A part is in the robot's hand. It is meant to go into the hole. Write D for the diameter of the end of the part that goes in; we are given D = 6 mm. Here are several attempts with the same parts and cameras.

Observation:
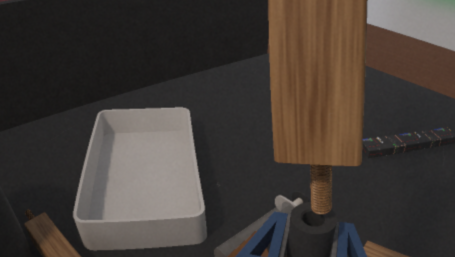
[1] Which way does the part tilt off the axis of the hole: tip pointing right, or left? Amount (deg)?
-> Right, 8 deg

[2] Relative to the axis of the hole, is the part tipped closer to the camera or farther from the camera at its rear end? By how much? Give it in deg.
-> Farther, 2 deg
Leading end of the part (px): (321, 208)
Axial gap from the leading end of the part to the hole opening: 3.8 mm

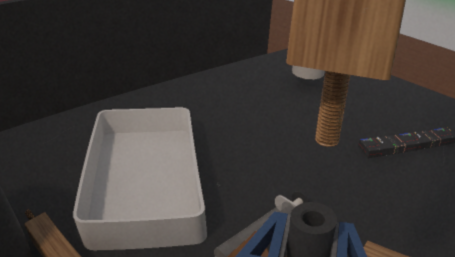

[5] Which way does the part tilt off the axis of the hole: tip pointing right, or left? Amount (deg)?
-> 0 deg

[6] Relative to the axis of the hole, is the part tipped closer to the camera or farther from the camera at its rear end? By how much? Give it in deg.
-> 0 deg
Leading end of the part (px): (327, 140)
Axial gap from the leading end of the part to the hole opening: 29.5 mm

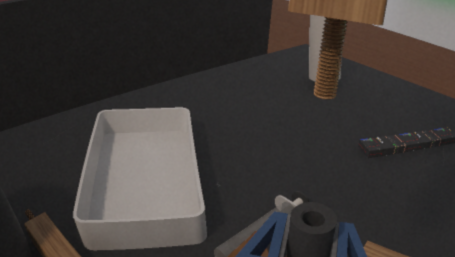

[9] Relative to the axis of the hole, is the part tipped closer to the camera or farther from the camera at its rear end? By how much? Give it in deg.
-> Farther, 2 deg
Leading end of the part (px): (324, 95)
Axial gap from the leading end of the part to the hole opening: 37.5 mm

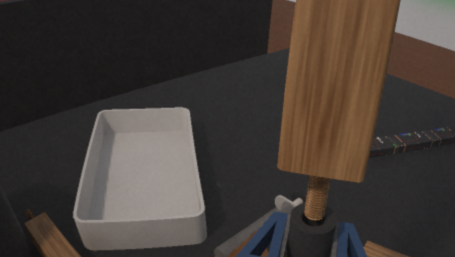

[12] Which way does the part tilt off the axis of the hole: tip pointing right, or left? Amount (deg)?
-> 0 deg

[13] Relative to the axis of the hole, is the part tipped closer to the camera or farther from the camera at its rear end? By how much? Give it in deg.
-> 0 deg
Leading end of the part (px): (314, 213)
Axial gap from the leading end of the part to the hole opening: 1.5 mm
